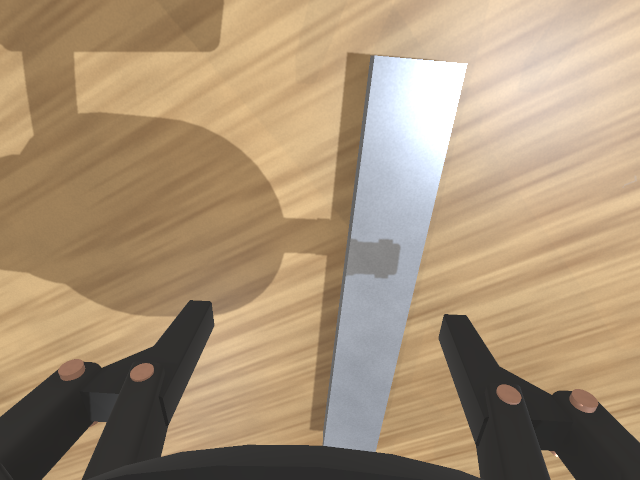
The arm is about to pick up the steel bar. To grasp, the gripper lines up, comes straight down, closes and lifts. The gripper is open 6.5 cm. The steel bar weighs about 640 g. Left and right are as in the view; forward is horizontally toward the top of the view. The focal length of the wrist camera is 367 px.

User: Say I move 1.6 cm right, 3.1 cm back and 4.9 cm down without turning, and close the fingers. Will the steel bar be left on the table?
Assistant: No

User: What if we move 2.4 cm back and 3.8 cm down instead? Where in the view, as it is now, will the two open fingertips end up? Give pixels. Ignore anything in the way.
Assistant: (249, 302) and (408, 311)
